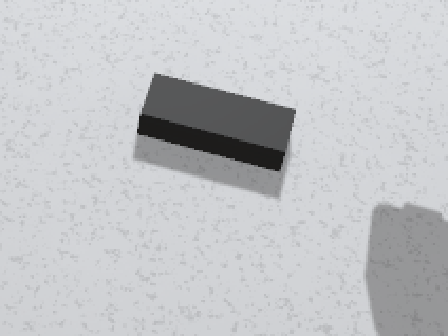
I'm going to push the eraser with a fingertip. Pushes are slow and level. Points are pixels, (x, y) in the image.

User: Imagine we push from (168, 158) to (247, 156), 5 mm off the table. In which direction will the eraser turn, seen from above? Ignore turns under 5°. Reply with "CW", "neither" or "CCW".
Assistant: CCW
